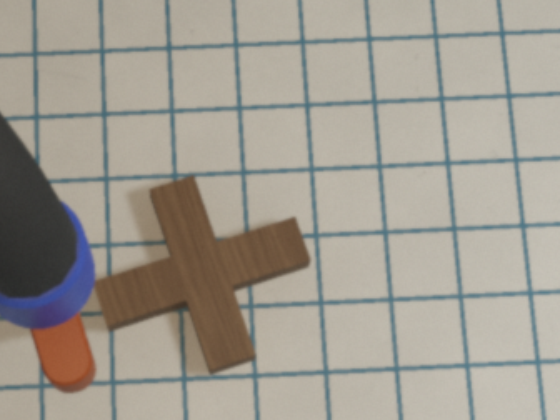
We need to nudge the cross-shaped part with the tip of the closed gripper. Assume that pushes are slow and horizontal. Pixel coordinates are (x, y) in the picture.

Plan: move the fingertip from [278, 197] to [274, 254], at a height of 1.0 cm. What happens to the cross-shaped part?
It slides, and turns clockwise by about 15° (seen from above).
